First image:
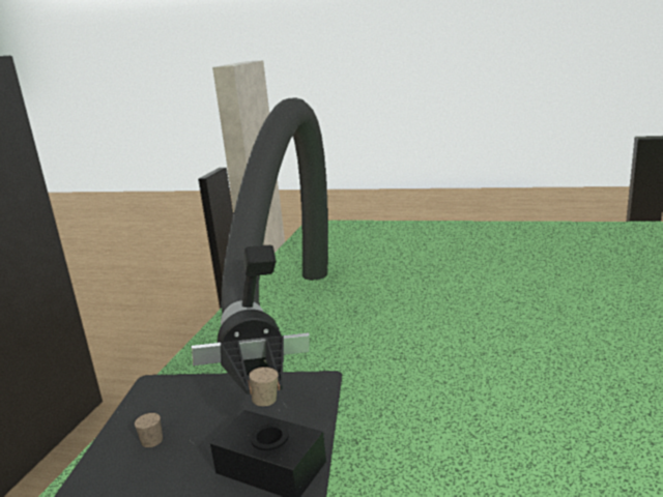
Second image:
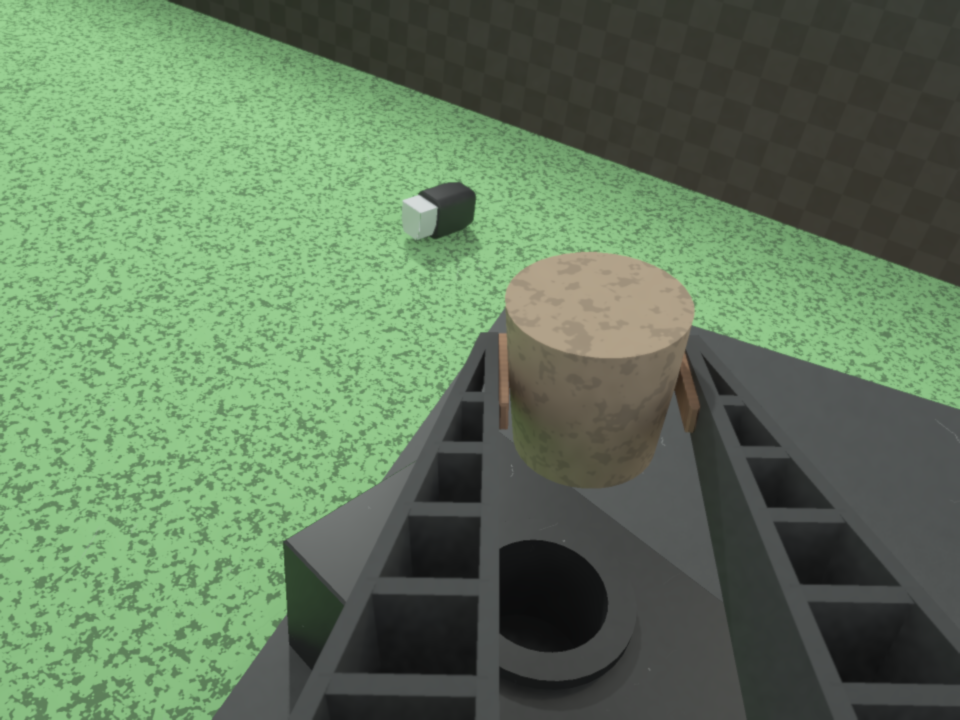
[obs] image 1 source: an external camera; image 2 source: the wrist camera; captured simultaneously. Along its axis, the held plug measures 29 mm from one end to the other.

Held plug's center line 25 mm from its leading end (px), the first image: (263, 378)
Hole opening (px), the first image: (269, 435)
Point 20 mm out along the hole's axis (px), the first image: (267, 419)
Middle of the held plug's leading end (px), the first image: (264, 399)
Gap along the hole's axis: 46 mm
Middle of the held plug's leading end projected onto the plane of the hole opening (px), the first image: (269, 435)
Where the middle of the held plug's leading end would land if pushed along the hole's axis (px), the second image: (542, 593)
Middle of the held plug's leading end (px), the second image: (583, 436)
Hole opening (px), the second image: (542, 592)
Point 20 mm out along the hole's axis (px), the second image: (558, 531)
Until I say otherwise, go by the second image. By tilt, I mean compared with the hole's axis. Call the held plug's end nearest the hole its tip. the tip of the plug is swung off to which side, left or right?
right
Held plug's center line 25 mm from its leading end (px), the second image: (596, 320)
